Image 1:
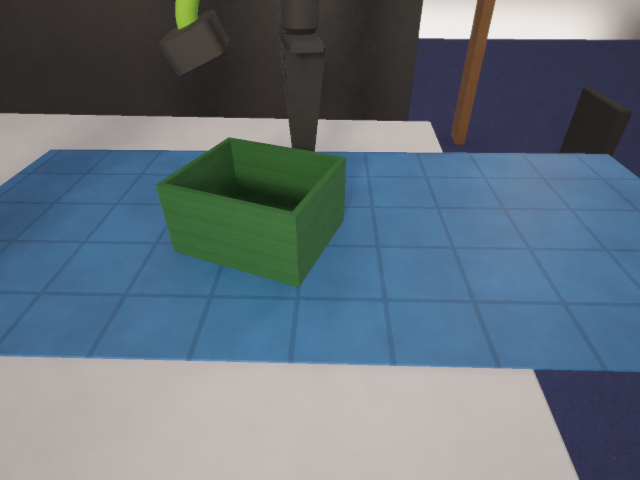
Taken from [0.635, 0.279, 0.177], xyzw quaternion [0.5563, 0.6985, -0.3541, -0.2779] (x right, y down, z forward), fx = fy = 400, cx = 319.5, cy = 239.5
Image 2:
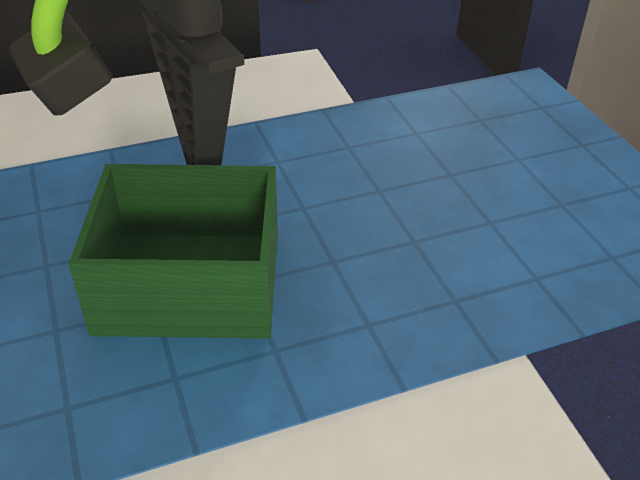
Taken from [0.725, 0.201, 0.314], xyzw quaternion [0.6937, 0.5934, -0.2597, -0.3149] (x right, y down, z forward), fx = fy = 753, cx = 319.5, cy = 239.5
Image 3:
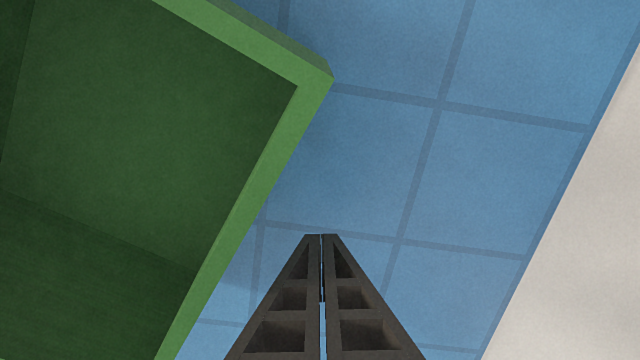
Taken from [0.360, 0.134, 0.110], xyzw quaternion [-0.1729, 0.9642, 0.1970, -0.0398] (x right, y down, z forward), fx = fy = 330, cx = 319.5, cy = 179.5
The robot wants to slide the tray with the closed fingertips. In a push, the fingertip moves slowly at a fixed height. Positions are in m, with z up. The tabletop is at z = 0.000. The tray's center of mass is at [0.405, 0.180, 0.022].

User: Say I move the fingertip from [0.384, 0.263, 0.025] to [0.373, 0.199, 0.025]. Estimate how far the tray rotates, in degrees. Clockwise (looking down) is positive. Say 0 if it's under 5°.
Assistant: -29
